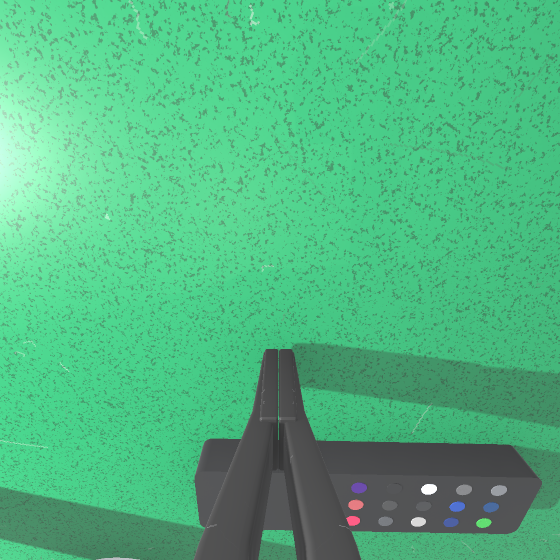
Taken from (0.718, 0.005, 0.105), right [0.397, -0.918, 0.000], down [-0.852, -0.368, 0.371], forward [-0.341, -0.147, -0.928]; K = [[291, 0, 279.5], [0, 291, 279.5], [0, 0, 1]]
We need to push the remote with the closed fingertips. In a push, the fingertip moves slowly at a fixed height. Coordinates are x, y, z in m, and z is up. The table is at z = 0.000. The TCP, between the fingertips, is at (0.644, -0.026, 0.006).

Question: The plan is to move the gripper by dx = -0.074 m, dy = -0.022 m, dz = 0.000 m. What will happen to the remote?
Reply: It slides, and turns counterclockwise by about 25° (seen from above).

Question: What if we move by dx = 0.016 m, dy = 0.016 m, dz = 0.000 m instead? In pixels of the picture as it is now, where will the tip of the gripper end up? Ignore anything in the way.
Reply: (256, 327)

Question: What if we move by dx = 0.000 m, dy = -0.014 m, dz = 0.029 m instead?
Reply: (316, 442)
